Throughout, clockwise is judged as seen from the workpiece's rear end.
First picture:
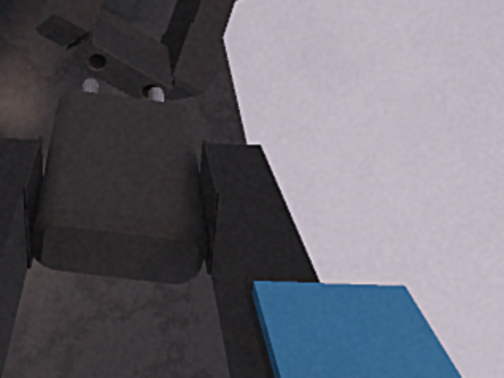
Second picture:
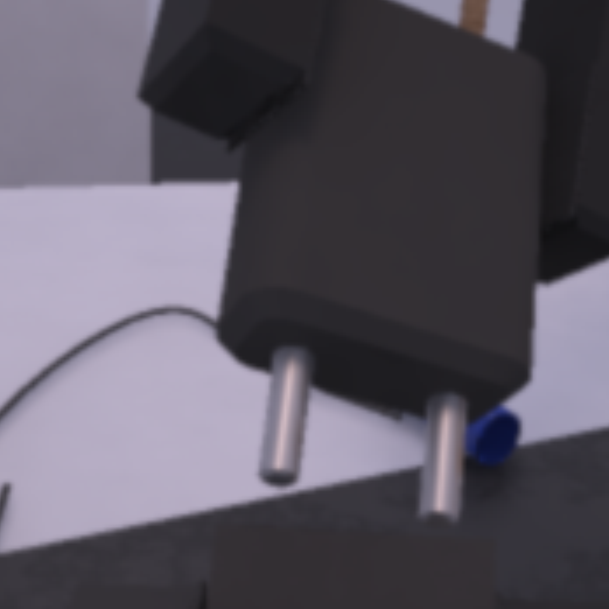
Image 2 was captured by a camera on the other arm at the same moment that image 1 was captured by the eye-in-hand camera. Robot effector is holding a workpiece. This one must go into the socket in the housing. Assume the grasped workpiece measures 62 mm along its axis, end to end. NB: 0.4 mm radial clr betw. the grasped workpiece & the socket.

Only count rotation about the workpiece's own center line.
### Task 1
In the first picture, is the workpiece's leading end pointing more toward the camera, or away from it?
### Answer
away
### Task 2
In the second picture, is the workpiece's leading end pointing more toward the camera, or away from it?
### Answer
toward
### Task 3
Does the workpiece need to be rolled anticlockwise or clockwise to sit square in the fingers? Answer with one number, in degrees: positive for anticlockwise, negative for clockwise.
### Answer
7
